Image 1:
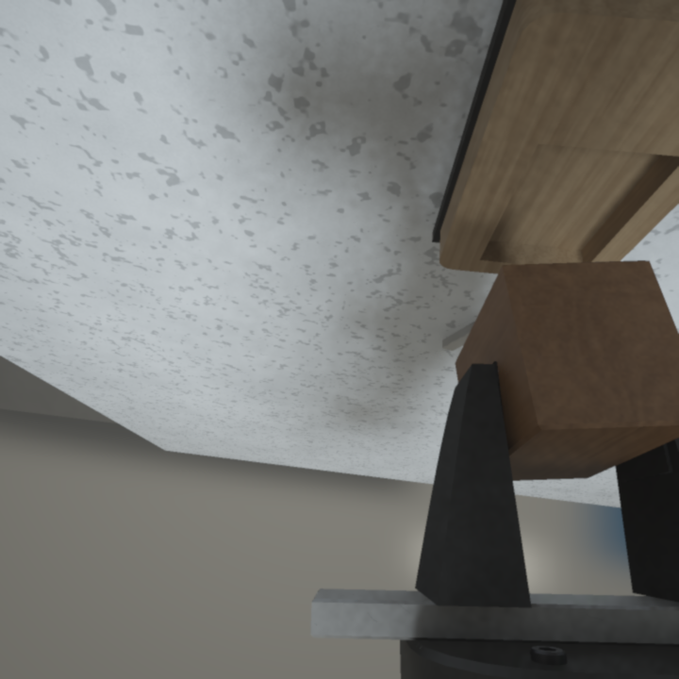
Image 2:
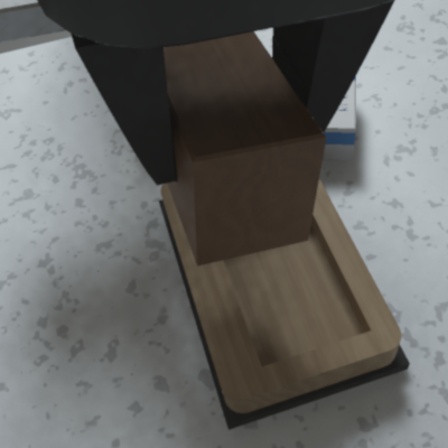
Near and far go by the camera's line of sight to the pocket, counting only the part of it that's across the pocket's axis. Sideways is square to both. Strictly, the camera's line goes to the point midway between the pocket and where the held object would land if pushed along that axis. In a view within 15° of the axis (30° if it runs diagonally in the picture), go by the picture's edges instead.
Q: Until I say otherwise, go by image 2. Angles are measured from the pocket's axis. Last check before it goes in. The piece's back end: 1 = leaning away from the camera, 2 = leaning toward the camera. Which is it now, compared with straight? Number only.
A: 1

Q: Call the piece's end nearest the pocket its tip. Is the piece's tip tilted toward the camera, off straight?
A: Yes.

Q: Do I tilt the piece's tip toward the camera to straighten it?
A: No.

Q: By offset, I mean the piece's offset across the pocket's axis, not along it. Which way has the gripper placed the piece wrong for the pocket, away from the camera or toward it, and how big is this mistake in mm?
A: Away from the camera, 5.9 mm.

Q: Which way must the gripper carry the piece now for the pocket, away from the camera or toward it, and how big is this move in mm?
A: Toward the camera, 5.9 mm.

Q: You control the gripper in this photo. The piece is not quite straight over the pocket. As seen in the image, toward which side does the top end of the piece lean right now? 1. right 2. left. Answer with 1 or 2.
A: 1

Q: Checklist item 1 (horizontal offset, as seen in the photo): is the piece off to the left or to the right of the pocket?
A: Left

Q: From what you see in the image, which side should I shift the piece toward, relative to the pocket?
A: The right

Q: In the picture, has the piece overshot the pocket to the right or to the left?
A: It has overshot to the left.
